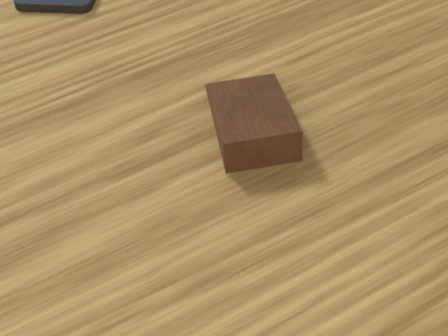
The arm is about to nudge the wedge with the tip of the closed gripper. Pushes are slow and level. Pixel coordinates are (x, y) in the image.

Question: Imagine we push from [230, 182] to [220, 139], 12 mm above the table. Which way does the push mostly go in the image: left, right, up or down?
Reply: up

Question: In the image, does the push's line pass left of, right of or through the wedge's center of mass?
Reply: Left of it

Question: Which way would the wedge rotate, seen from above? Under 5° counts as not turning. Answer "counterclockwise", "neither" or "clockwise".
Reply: clockwise
